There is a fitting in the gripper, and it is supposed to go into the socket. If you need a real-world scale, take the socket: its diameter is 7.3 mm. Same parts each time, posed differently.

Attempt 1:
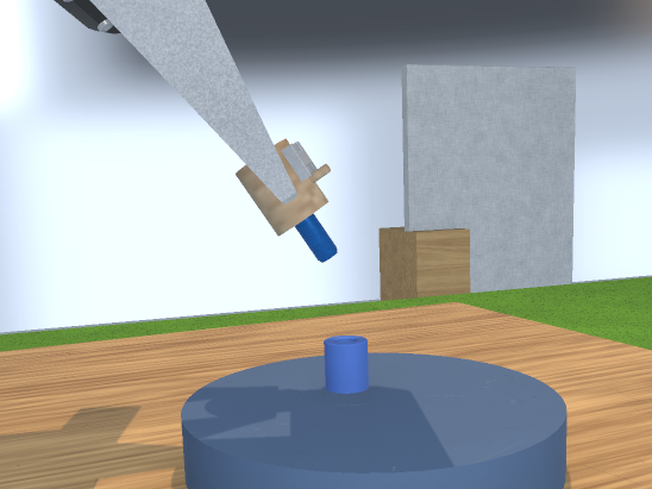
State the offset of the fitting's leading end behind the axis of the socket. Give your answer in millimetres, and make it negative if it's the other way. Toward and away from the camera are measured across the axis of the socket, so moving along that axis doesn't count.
-0.1
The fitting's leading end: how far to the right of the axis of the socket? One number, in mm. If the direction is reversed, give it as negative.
-4.0
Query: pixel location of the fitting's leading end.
(329, 257)
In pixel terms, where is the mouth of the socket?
(345, 339)

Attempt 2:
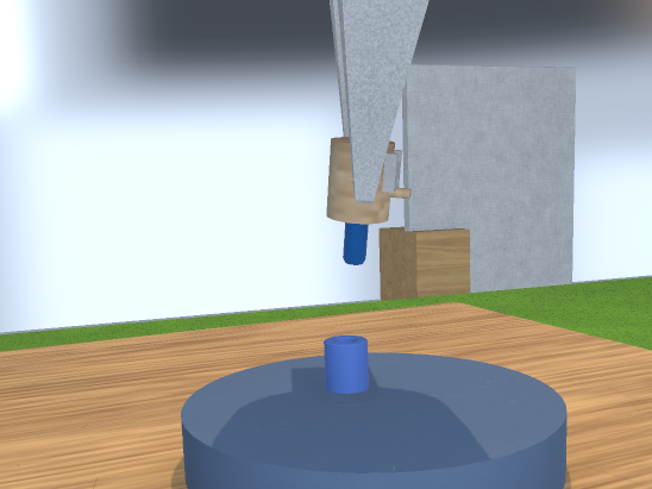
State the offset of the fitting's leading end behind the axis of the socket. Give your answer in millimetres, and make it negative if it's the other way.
0.4
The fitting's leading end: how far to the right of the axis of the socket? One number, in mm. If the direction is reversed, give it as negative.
3.3
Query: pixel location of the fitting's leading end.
(354, 262)
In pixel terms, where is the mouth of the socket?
(345, 339)

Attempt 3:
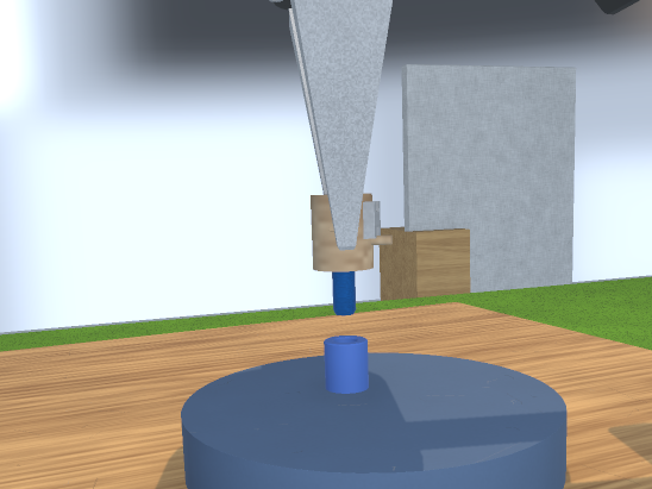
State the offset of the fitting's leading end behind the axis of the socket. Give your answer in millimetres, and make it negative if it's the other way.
0.0
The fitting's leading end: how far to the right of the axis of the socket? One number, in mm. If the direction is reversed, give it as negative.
0.0
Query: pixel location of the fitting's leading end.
(344, 313)
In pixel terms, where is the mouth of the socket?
(345, 339)

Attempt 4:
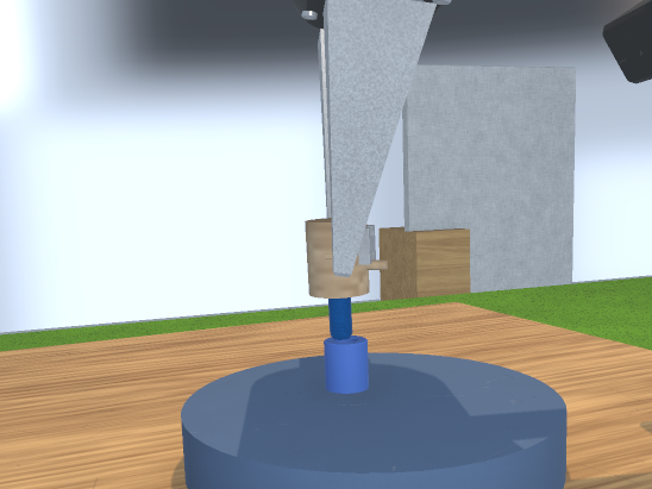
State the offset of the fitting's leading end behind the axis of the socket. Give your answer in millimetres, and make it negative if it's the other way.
0.0
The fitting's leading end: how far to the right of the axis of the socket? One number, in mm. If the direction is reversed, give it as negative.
-1.3
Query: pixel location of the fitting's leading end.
(341, 337)
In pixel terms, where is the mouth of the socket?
(345, 339)

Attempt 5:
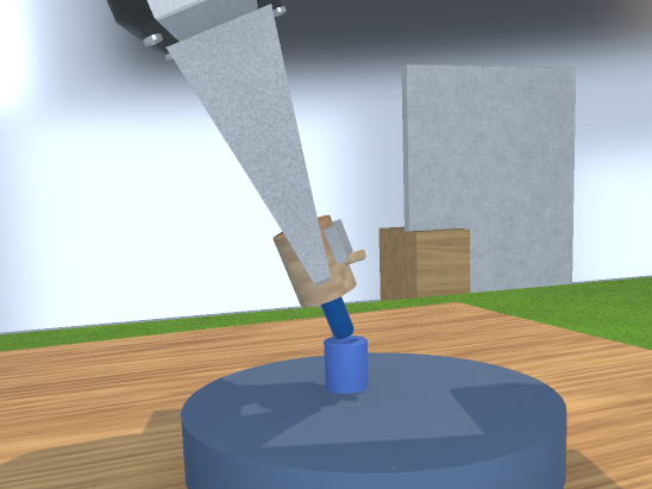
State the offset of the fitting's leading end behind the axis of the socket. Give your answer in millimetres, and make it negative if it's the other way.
1.6
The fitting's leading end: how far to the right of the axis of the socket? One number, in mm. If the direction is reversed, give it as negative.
-0.1
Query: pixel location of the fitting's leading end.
(345, 335)
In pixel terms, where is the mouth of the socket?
(345, 339)

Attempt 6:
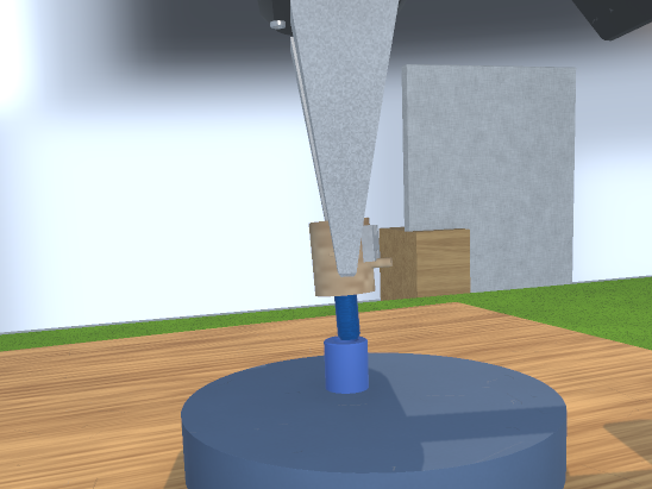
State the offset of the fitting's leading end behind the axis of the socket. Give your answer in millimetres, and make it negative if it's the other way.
-0.5
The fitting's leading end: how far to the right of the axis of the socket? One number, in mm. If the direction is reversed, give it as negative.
1.2
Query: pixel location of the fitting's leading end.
(349, 338)
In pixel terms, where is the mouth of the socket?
(345, 339)

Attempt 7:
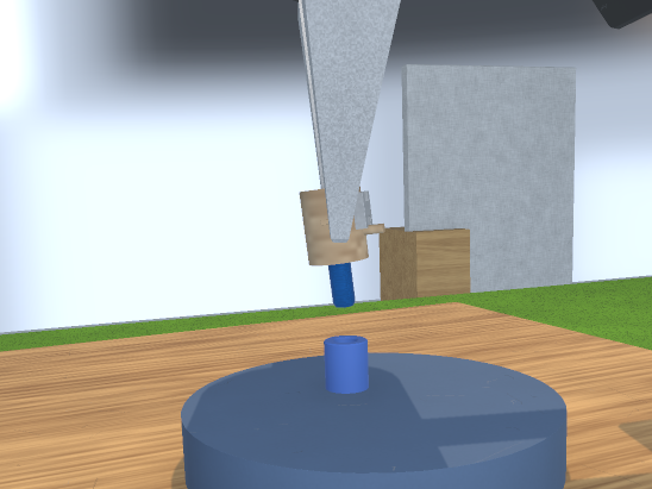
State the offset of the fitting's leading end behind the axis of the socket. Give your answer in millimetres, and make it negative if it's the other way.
1.9
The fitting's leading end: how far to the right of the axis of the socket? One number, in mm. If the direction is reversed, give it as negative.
0.1
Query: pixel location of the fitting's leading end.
(344, 305)
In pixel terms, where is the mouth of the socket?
(345, 339)

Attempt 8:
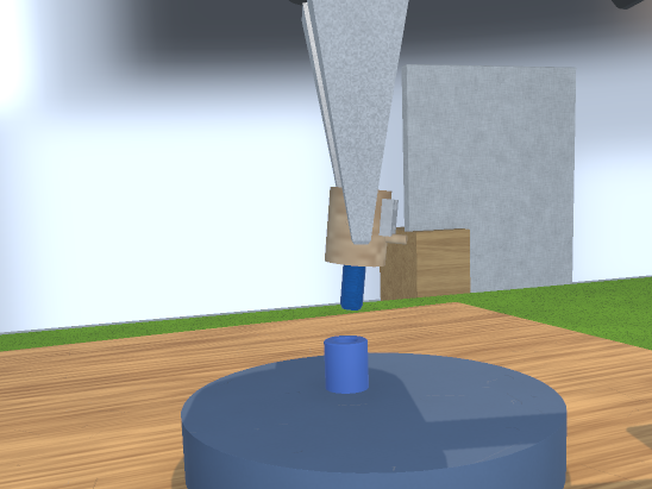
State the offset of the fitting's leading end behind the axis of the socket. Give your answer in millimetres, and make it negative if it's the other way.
0.0
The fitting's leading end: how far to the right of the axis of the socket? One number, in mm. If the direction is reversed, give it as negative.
2.0
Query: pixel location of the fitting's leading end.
(351, 308)
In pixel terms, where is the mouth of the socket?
(345, 339)
